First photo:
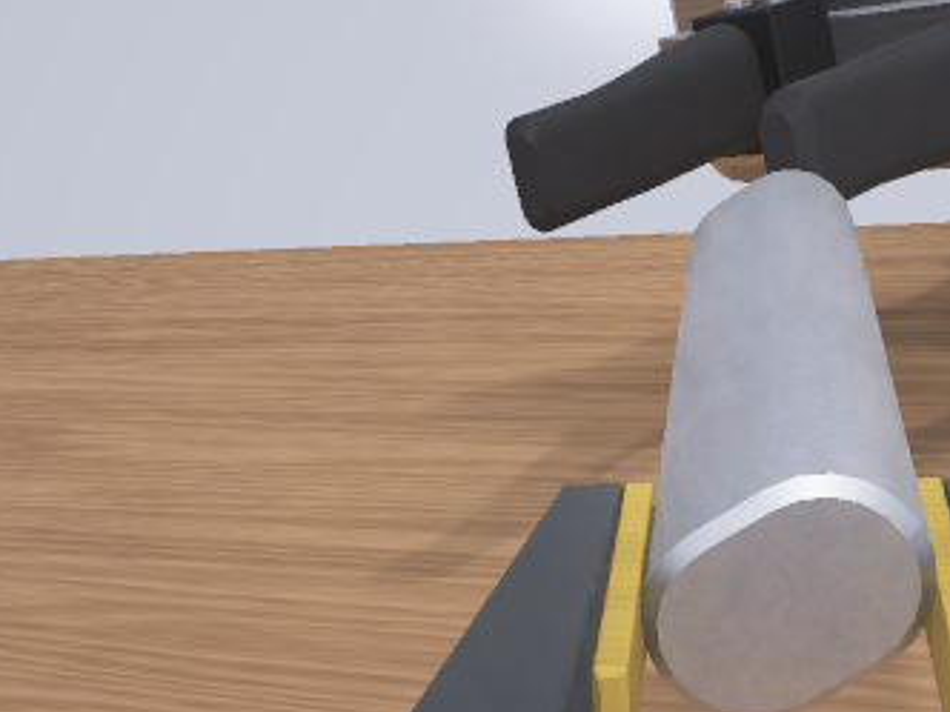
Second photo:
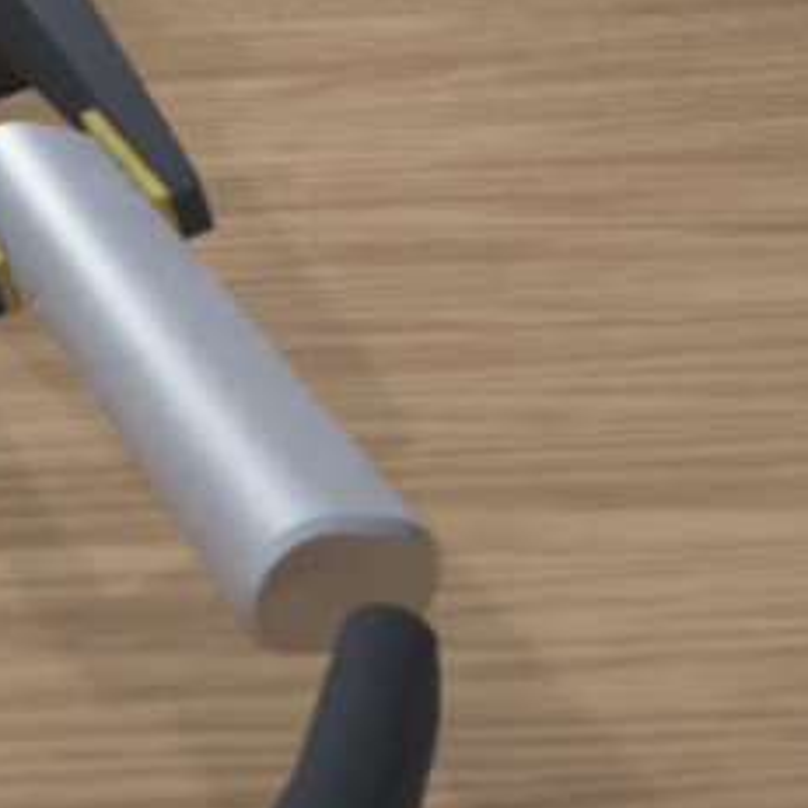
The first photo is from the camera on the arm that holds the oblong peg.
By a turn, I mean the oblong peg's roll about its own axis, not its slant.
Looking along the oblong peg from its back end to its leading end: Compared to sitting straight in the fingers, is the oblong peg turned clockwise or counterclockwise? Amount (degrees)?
Counterclockwise, 31.7°
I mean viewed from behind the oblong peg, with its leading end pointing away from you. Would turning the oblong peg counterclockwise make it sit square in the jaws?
No
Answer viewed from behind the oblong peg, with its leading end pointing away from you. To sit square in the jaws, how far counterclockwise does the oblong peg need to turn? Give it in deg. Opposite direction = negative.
-31.7
